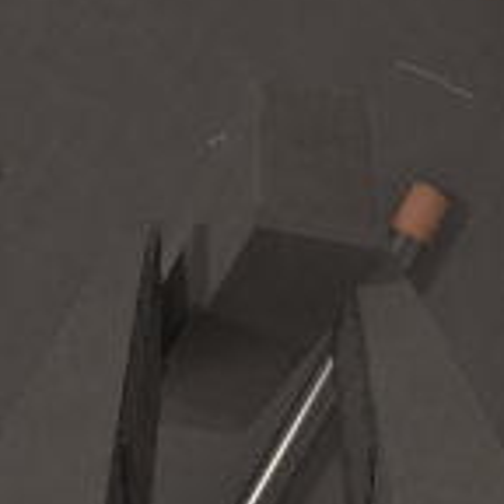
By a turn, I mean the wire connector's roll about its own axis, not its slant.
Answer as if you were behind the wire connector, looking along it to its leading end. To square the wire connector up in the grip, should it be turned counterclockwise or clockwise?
counterclockwise
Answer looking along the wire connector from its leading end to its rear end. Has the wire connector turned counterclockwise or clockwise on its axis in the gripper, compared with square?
counterclockwise
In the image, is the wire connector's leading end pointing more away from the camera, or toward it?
away
